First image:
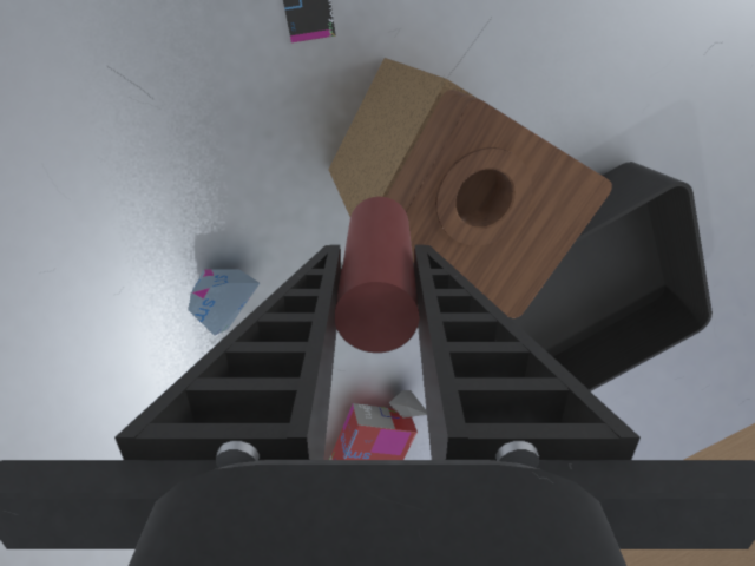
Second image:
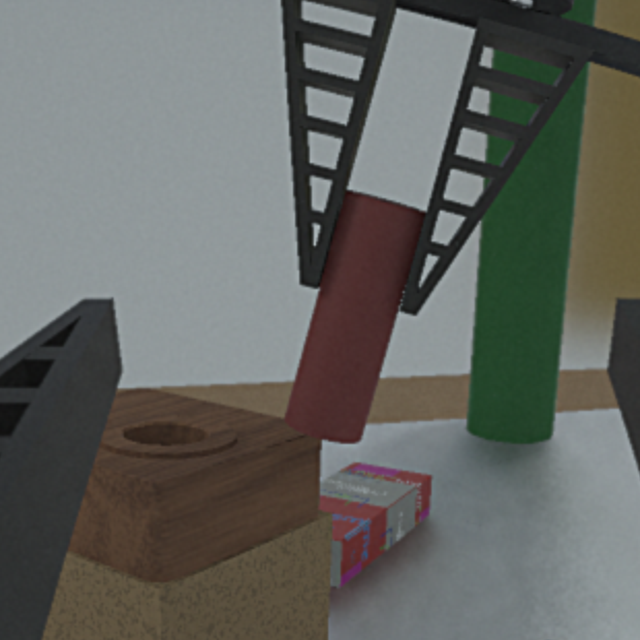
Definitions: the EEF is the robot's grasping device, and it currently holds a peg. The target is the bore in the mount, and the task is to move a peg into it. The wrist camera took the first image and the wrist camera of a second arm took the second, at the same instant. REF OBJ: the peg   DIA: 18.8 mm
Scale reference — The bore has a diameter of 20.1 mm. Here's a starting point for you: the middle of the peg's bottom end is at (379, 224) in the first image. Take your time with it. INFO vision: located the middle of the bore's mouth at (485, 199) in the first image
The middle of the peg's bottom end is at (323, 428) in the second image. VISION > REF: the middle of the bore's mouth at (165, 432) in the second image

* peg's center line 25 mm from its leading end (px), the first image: (378, 259)
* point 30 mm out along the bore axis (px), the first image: (528, 234)
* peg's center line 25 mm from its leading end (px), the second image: (351, 326)
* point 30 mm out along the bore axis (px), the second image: (166, 305)
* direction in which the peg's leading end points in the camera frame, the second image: [-0.27, 0.94, 0.21]
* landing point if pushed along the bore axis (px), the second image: (322, 437)
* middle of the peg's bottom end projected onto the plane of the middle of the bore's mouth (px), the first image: (377, 222)
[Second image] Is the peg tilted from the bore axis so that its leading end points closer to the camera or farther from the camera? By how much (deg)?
2° farther
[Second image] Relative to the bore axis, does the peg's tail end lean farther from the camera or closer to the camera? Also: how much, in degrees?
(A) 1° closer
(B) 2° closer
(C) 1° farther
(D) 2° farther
B
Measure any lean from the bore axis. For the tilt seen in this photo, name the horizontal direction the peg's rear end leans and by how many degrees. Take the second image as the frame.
Right, 13°
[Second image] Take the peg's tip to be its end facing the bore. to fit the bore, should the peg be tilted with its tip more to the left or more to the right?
right
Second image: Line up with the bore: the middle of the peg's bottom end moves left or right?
left
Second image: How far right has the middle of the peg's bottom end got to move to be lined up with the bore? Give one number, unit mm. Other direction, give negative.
-37
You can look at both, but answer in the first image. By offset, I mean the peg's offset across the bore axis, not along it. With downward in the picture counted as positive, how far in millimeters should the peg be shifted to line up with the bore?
-5 mm
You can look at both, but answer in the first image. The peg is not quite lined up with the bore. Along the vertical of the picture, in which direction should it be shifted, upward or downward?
Upward
